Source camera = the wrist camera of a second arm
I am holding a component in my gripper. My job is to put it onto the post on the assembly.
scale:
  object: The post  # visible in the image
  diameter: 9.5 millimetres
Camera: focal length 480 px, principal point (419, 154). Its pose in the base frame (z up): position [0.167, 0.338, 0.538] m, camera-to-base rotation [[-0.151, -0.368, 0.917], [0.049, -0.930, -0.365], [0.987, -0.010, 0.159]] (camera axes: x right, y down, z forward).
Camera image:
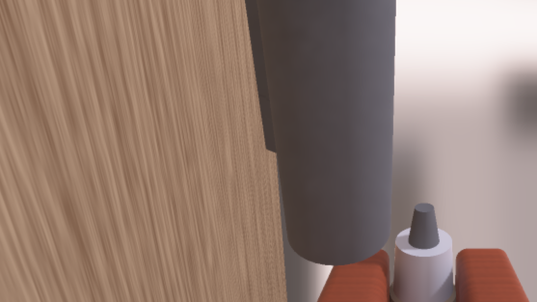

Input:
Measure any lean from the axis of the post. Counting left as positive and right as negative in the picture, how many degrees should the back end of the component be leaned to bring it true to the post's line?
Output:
2°

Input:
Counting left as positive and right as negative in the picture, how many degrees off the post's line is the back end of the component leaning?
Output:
-2°

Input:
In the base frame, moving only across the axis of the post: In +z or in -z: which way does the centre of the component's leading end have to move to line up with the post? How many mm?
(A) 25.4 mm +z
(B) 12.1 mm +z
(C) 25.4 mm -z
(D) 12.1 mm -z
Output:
B

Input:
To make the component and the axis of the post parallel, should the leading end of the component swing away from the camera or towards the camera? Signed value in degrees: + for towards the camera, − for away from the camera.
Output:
11

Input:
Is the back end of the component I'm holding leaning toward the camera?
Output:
Yes.

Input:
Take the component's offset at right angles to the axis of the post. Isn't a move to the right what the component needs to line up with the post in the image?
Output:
Yes

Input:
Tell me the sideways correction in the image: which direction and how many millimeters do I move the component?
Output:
Right, 11.5 mm

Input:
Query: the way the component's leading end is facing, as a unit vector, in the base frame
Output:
[0.19, -0.98, 0.03]

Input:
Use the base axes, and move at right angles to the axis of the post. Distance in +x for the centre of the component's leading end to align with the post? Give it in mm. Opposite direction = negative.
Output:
7.0

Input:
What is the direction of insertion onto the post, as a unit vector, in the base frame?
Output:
[0.00, -1.00, 0.04]

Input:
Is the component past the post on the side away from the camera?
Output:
No

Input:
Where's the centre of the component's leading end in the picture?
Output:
(339, 230)

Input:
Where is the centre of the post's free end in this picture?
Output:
(424, 207)

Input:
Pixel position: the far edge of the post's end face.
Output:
(423, 202)

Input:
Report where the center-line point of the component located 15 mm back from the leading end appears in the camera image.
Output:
(334, 127)

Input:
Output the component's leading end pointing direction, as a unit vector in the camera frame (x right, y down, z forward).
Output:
[-0.05, 0.84, 0.54]

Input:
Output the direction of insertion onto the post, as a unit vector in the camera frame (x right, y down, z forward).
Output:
[-0.01, 0.93, 0.37]

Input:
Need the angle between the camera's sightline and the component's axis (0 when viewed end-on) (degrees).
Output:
49°

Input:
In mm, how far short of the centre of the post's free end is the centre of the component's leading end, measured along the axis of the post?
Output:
1.3 mm

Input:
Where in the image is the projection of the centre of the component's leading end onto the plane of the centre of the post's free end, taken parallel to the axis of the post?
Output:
(340, 239)
